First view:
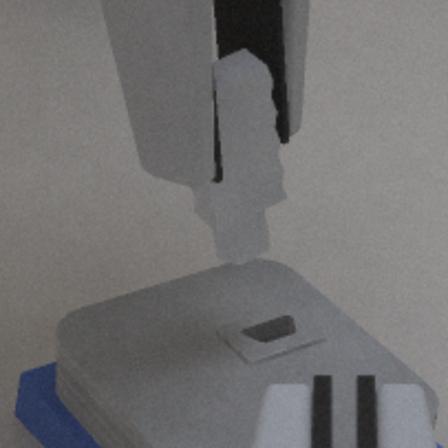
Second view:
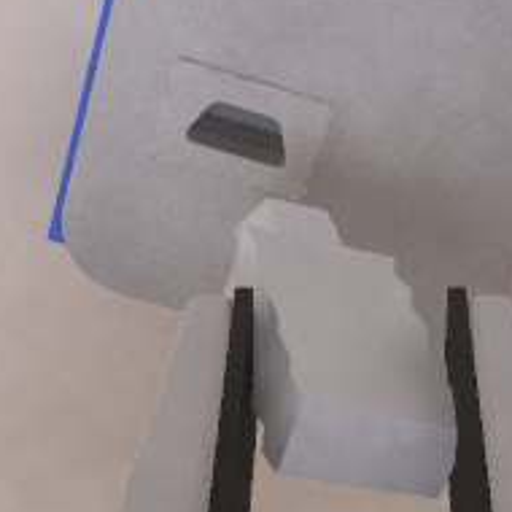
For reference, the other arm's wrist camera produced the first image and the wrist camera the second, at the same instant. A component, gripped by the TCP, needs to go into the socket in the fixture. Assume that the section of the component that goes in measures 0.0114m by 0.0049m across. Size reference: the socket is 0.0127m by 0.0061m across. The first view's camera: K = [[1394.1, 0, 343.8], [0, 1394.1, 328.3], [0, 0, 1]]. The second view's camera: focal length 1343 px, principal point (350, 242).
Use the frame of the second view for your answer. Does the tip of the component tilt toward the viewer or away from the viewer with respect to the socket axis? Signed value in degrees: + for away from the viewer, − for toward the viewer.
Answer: 0

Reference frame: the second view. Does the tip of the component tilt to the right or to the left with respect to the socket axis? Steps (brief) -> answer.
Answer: Tip at (290, 223)
30 mm back along its center line: (346, 377)
If it were straight, that would be at (266, 362)
The difference has a component of 82.0 px to the right
At about 11.39 px/mm, that's 82.0 / 11.39 = 7.2 mm
Its back end leans asin(7.2 / 30) = 14° that way, so its tip points to the left
Answer: Left

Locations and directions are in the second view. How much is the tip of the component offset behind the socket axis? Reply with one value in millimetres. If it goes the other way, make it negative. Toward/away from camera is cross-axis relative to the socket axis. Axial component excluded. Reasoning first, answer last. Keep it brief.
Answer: The second view: tip at (290, 223), socket at (240, 132)
The first view: tip at (248, 251), socket at (272, 330)
Let g be the gap along the axis, d the offset away from the second view's camera, and s the offset to the right in the second view
s ≈ 7.9 mm
In the second view it looks 7.7 mm out along the axis: 0.36 g + 0.93 d - 0.06 s = 7.7
In the first view it looks 14.5 mm out along the axis: 0.81 g + 0.43 d - 0.39 s = 14.5
Solving: g = 21.4 mm, d = 0.5 mm
Answer: 0.5
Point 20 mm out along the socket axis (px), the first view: (281, 247)
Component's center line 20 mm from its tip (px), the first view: (235, 169)
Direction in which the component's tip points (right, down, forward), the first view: [0.07, 0.71, 0.70]
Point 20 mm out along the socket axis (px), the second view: (221, 196)
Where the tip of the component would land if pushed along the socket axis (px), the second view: (302, 151)
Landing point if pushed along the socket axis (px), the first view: (240, 340)

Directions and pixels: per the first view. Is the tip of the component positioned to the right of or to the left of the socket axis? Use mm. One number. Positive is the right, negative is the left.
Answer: -6.3

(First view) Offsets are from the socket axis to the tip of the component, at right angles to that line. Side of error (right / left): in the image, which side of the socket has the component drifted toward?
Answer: Left
